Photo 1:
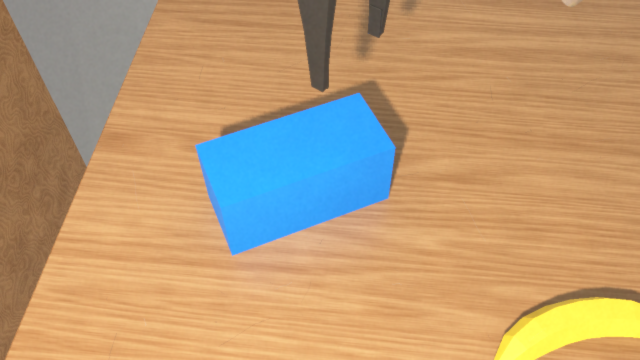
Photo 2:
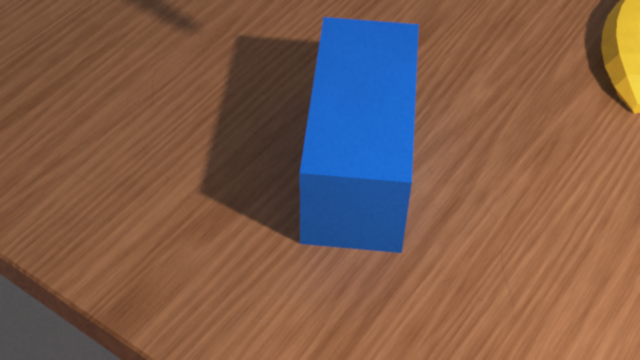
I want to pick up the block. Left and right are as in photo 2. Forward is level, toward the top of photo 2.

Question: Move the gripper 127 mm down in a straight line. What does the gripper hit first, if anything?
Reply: The block
